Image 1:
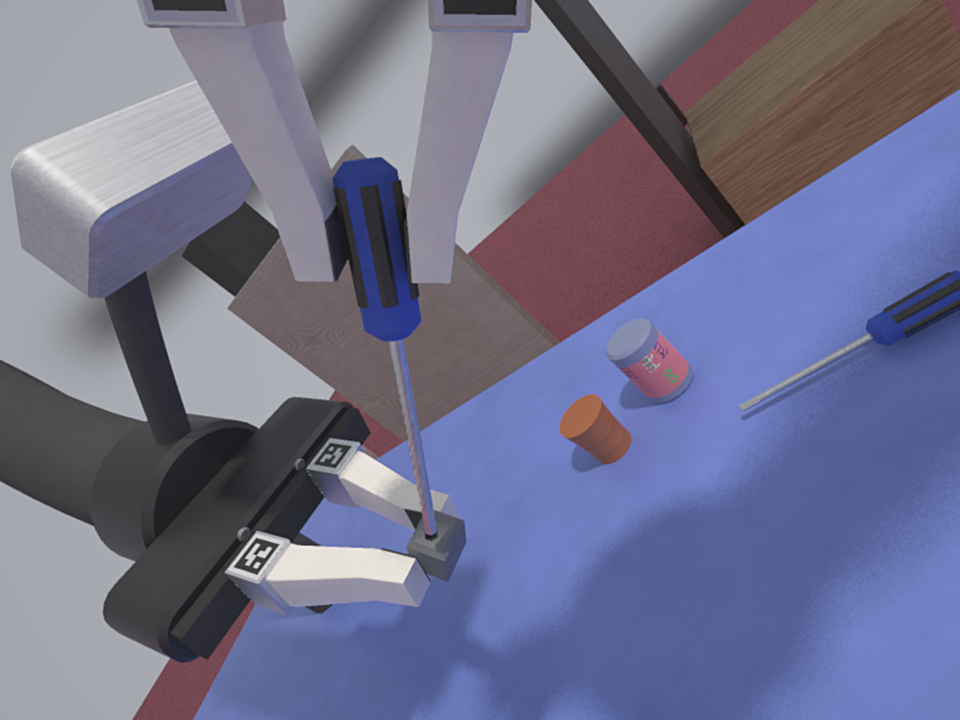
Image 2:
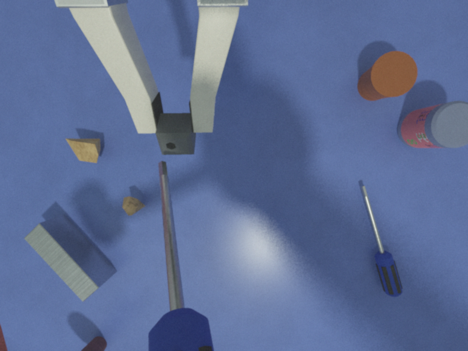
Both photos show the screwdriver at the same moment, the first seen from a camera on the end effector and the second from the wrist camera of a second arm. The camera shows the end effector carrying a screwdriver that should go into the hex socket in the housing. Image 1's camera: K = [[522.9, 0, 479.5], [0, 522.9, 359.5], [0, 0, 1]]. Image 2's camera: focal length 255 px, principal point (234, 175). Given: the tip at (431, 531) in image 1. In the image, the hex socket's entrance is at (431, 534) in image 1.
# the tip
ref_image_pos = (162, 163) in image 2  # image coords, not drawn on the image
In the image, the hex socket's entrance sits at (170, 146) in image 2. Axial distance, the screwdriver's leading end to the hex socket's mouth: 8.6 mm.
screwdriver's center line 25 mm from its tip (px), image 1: (419, 464)
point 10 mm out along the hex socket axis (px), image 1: (428, 517)
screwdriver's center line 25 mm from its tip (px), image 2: (166, 203)
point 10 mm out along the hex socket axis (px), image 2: (167, 162)
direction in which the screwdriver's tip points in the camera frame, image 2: [-0.27, -0.63, 0.73]
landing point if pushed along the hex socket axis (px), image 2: (165, 150)
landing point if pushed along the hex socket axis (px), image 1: (433, 545)
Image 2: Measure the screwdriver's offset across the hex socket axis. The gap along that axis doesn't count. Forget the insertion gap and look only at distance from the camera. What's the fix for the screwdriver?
Move it toward the camera.
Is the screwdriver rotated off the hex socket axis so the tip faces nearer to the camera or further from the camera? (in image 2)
further
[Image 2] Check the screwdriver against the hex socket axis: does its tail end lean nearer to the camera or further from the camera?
nearer
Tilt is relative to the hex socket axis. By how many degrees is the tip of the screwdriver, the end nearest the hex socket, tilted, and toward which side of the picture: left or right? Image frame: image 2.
10° to the left
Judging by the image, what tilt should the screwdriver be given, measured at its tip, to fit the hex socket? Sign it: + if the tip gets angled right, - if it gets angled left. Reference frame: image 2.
10°
